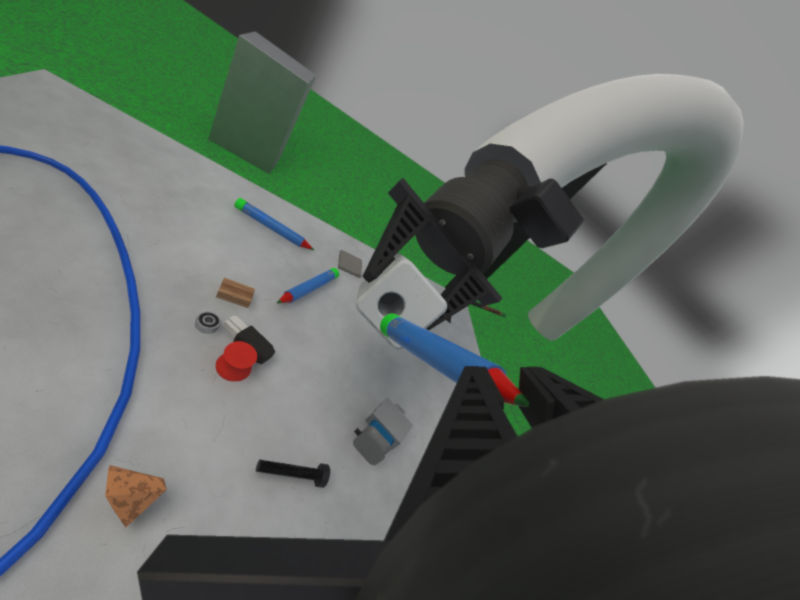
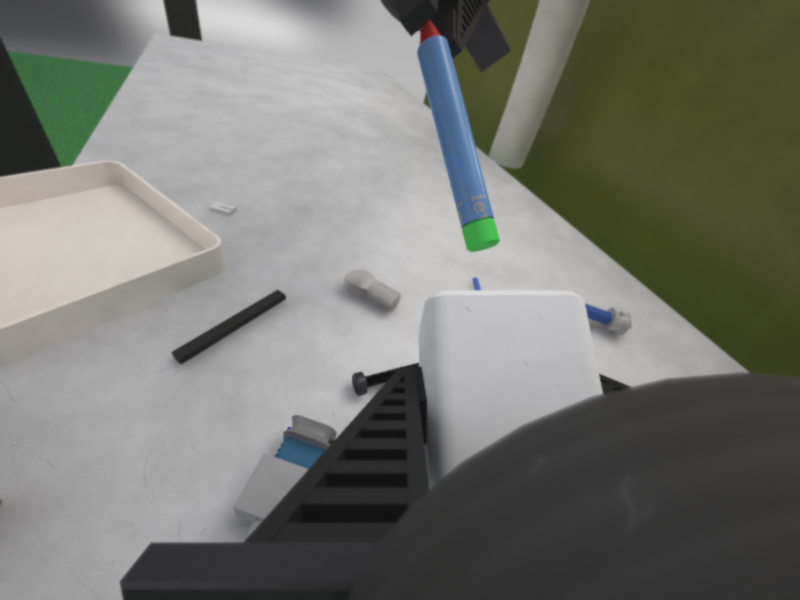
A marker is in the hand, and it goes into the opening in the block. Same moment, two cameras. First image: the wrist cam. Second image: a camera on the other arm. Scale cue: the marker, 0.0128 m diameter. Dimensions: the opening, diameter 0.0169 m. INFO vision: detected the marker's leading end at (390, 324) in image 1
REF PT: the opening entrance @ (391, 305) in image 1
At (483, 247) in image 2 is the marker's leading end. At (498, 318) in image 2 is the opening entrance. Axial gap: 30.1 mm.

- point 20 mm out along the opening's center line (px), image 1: (393, 313)
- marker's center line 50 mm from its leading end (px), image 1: (438, 352)
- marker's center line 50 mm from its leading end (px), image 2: (452, 126)
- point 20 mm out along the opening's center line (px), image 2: (493, 266)
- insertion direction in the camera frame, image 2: [0.00, 0.94, -0.35]
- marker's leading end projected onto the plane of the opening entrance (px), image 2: (491, 322)
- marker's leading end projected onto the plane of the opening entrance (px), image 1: (387, 312)
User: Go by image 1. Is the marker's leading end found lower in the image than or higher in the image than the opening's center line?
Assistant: lower
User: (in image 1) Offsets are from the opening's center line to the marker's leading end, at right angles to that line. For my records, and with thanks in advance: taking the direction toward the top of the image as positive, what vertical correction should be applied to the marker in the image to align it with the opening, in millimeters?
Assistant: +4.0 mm
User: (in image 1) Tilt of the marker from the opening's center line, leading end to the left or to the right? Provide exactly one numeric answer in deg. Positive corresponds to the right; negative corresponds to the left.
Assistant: -21
